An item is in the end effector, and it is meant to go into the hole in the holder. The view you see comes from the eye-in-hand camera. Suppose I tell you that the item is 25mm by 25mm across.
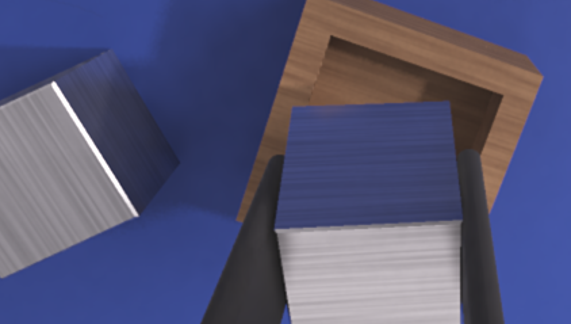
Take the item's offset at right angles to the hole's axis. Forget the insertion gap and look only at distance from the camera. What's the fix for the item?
Move it toward the camera.
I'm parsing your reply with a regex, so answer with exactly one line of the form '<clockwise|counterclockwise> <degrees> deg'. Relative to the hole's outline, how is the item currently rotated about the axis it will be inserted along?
counterclockwise 21.3 deg
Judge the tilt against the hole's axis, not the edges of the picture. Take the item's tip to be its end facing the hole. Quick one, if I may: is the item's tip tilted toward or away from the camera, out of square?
Toward
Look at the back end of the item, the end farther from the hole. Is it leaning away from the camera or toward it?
Away
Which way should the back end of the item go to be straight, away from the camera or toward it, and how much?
Toward the camera, 20.1 degrees.
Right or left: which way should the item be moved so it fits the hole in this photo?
right
